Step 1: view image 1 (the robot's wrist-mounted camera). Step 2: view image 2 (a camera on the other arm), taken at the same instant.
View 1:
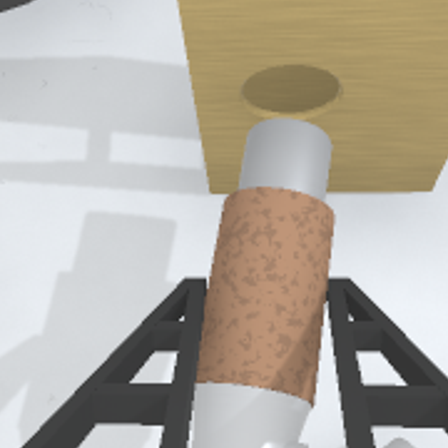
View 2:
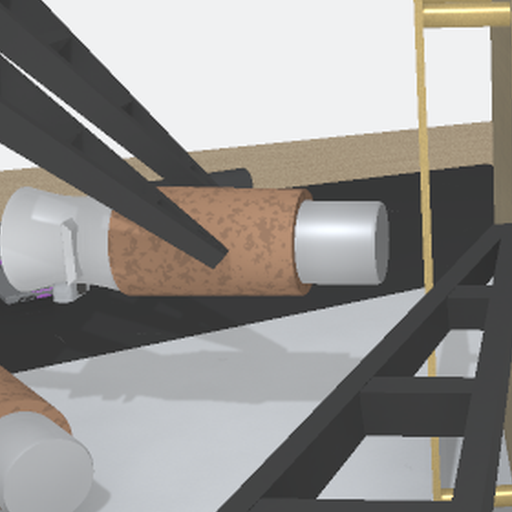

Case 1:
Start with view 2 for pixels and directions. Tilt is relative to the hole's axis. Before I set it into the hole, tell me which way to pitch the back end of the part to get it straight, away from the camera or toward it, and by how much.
Toward the camera by 8°
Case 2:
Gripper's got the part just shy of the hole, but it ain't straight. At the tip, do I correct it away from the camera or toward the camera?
Away
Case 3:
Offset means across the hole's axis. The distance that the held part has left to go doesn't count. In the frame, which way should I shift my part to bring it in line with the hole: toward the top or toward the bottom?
top
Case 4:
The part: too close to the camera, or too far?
Too far
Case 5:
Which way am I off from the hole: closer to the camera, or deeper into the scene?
Deeper into the scene.
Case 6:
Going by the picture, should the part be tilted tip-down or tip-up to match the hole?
tip-up
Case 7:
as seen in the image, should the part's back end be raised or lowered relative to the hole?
it should be lowered.
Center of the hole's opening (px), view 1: x=290, y=94
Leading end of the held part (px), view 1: x=289, y=139
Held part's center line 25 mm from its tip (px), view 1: x=275, y=232
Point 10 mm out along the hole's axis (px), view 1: x=291, y=130
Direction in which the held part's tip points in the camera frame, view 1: [0.16, -0.94, 0.31]
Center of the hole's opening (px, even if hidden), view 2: x=423, y=227
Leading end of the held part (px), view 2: x=382, y=242
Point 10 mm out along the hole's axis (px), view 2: x=383, y=229
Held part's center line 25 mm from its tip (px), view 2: x=284, y=241
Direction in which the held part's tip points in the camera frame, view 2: [1.00, 0.01, -0.05]
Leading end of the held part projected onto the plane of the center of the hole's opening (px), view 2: x=423, y=241
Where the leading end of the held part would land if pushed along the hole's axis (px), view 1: x=289, y=102
